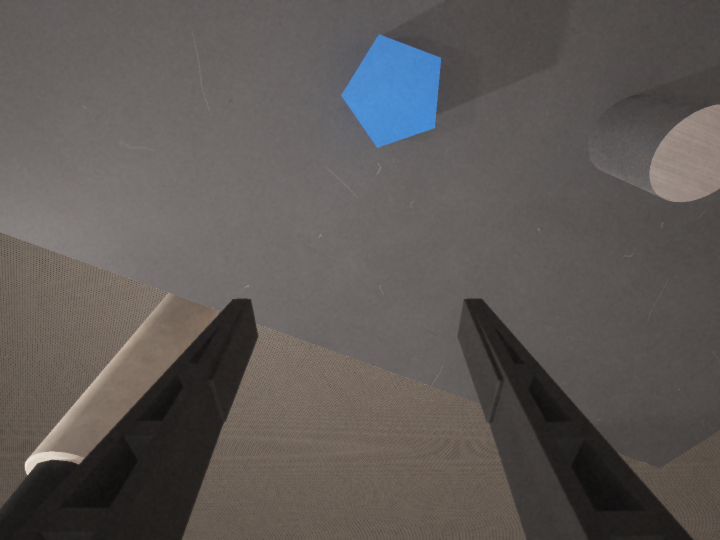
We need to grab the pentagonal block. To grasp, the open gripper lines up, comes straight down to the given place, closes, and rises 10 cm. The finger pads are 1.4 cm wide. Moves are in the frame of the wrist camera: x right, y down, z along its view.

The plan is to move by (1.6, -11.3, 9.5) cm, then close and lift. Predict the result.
It's held firmly, and lifts cleanly.

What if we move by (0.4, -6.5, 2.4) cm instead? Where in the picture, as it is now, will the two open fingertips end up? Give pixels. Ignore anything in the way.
(284, 126) and (451, 126)

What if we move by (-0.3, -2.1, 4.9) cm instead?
(282, 252) and (421, 251)

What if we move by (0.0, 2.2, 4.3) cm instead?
(286, 357) and (430, 357)

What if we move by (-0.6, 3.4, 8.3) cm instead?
(291, 361) and (404, 361)

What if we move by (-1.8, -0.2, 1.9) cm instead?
(219, 304) and (392, 304)

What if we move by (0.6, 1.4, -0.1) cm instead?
(275, 367) and (481, 367)

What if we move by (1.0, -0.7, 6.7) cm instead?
(317, 283) and (441, 283)

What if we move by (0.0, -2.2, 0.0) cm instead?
(255, 242) and (460, 242)
